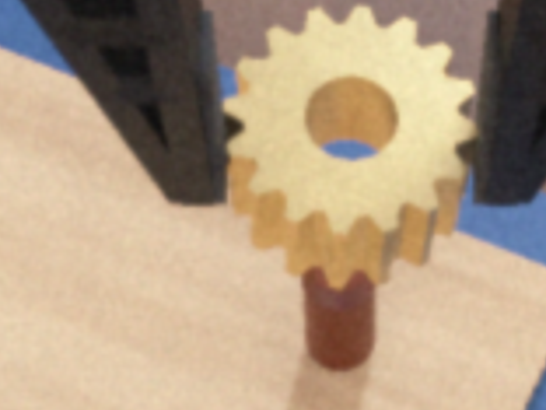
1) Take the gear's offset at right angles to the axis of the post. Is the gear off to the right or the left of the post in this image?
The right
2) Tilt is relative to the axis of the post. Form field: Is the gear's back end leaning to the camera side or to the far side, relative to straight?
The back end leans 3.8° to the camera side.
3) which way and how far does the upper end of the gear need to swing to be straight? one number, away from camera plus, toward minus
+3.8°
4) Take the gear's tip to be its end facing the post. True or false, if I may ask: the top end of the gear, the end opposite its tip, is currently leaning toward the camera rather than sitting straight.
True
